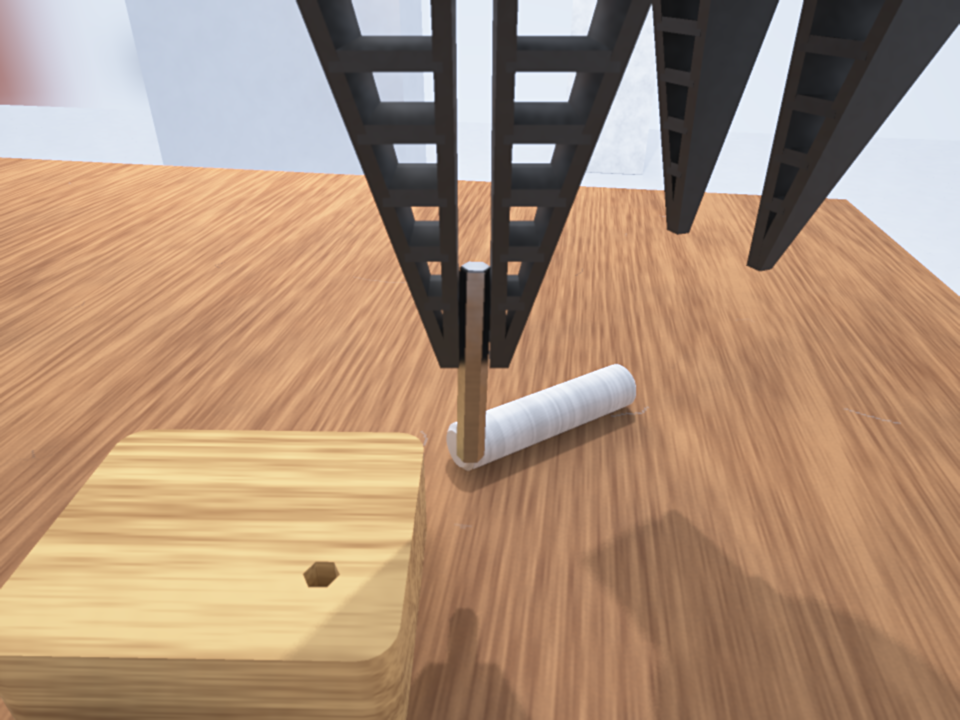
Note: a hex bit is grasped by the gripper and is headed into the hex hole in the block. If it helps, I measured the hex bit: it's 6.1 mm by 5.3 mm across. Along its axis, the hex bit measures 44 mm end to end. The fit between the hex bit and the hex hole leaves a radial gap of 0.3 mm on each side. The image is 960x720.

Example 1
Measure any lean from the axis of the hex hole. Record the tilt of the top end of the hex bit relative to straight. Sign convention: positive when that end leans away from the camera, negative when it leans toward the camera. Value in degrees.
2.2°

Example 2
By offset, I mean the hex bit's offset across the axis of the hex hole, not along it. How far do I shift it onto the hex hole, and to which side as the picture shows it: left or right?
30.9 mm to the left

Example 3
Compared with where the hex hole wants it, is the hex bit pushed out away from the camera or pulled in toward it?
Pushed out

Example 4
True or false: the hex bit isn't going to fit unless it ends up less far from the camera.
True

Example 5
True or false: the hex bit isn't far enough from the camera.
False
